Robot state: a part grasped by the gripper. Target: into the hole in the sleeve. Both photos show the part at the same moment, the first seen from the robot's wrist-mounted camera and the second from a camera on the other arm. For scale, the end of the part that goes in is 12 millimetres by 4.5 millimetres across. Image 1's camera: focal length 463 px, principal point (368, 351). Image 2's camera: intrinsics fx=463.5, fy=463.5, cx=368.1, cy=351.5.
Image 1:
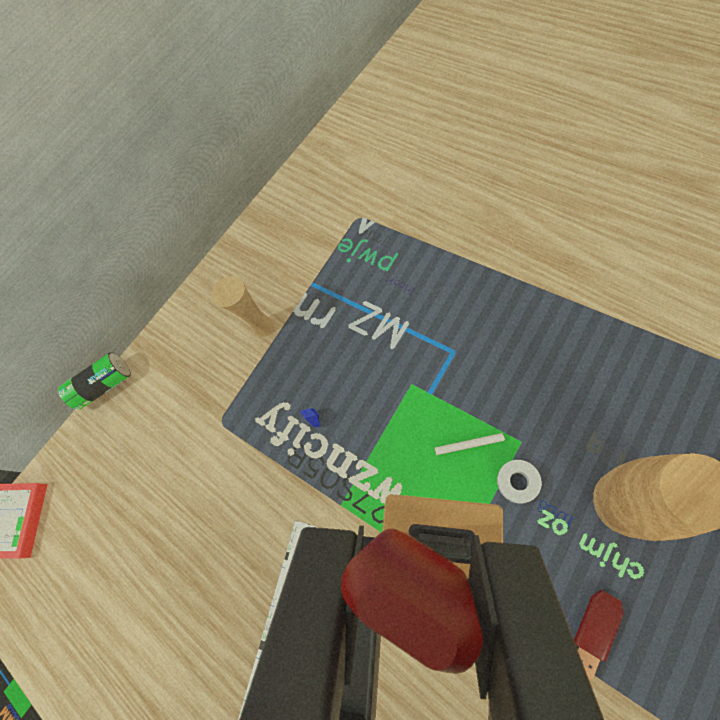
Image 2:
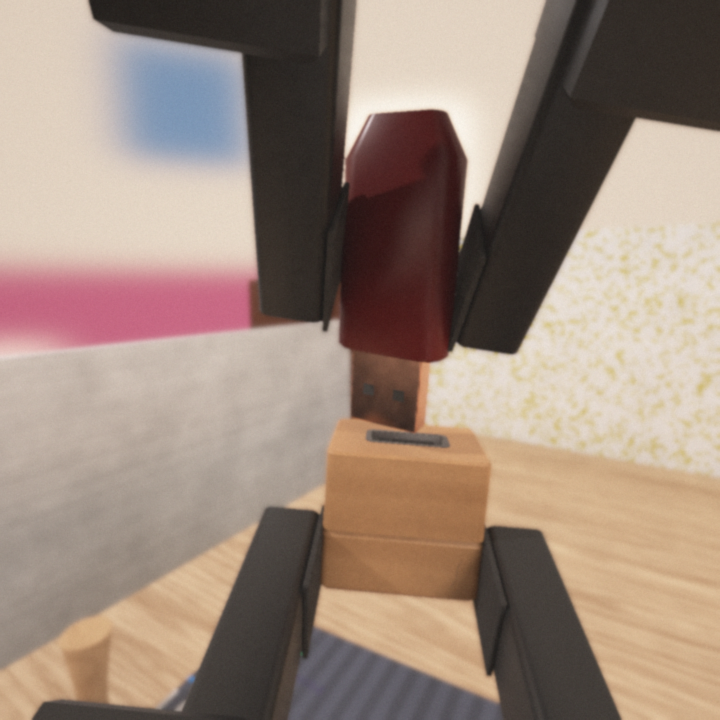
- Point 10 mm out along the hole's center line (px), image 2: (411, 381)
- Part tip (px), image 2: (387, 421)
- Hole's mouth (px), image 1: (441, 543)
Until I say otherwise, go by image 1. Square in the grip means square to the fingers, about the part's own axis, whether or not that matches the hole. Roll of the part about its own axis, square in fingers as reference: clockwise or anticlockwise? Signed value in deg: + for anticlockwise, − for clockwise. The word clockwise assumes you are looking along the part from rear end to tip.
-25
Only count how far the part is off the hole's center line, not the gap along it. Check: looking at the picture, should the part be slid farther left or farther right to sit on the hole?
Farther right
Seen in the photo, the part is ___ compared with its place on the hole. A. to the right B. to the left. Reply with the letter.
B
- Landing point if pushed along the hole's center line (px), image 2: (385, 441)
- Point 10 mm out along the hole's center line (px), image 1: (441, 545)
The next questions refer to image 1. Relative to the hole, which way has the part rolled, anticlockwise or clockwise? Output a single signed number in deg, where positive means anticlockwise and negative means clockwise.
-24
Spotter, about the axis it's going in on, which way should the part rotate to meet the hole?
Counterclockwise
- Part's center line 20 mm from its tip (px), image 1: (417, 575)
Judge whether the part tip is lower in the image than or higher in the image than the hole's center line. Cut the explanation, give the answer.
Lower
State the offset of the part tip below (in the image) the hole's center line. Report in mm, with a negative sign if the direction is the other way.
2
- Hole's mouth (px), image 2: (407, 438)
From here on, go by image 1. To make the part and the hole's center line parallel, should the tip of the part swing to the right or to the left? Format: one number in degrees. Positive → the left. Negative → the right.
1
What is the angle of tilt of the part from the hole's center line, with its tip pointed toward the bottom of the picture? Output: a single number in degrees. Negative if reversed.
-5
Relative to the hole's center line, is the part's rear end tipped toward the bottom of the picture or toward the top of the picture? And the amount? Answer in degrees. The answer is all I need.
5° down
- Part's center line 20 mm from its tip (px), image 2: (395, 301)
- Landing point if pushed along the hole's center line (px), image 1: (422, 554)
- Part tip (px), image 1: (422, 555)
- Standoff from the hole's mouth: 4 mm
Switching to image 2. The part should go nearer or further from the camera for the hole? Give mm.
Further, 3 mm.
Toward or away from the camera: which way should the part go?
Away from the camera
